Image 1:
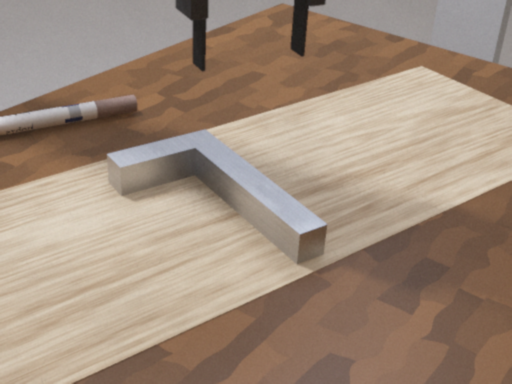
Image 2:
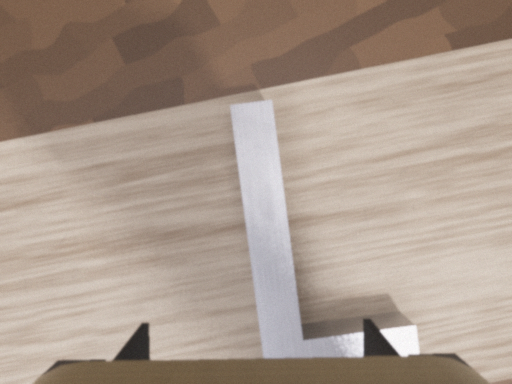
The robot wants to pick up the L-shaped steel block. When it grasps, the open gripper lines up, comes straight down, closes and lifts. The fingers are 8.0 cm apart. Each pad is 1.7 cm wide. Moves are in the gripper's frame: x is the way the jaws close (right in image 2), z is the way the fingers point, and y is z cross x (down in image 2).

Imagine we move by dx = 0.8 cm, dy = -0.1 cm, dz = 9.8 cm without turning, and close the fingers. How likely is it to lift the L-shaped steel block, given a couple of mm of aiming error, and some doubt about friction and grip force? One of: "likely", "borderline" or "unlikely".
borderline
